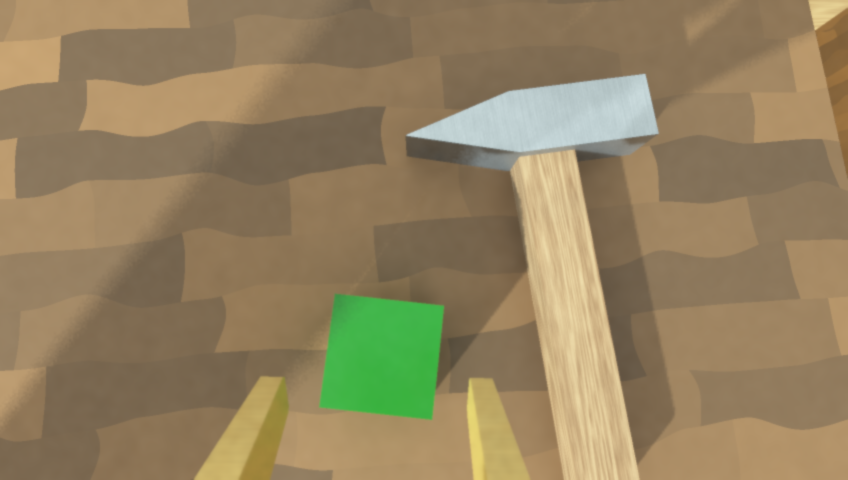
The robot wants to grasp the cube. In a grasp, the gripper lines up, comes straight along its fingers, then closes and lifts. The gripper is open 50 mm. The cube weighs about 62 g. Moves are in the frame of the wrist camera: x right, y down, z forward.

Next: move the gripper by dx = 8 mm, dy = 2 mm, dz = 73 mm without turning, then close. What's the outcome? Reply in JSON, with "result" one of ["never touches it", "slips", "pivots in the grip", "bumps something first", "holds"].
{"result": "bumps something first"}
